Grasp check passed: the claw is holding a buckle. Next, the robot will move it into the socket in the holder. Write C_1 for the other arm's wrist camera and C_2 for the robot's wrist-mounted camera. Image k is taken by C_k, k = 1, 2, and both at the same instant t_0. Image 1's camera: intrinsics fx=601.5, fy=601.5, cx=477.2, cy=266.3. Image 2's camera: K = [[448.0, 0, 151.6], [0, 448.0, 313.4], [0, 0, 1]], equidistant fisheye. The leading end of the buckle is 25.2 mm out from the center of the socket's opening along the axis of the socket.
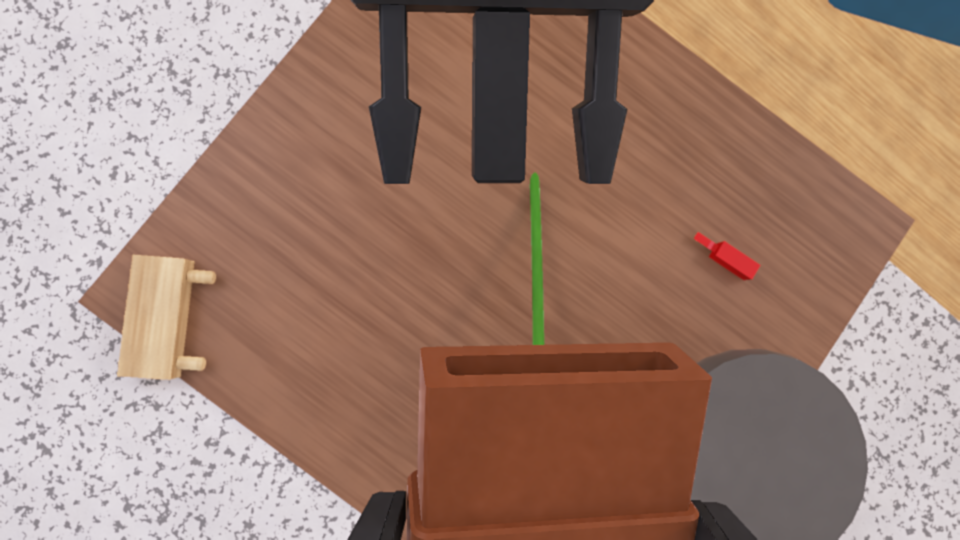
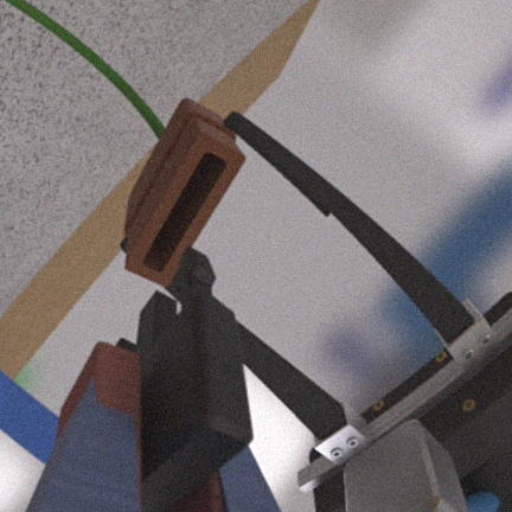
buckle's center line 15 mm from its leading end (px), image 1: (499, 57)
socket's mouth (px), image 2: (182, 215)
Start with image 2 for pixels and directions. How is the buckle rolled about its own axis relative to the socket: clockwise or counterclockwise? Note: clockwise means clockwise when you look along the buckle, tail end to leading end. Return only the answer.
clockwise
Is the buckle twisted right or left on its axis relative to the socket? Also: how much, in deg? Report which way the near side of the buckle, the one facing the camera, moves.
right, 4 degrees
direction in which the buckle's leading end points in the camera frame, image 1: [-0.01, 0.97, 0.26]
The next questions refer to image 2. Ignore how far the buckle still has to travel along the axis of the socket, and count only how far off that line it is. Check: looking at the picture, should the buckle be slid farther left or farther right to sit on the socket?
Farther right
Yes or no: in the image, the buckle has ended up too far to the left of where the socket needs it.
Yes
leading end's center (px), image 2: (158, 305)
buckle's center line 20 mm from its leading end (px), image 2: (153, 374)
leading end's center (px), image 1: (497, 181)
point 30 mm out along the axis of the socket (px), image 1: (583, 147)
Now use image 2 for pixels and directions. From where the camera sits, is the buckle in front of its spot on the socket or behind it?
behind
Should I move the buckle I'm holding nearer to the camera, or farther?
I should move it nearer.
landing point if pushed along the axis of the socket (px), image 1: (486, 360)
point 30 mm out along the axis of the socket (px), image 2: (191, 278)
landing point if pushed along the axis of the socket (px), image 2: (157, 248)
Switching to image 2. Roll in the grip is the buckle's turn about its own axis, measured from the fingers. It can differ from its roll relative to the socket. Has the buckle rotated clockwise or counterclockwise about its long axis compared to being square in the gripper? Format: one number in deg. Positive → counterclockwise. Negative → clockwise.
-4
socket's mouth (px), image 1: (562, 362)
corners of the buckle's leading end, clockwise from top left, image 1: (385, 179), (601, 179), (612, 183), (383, 184)
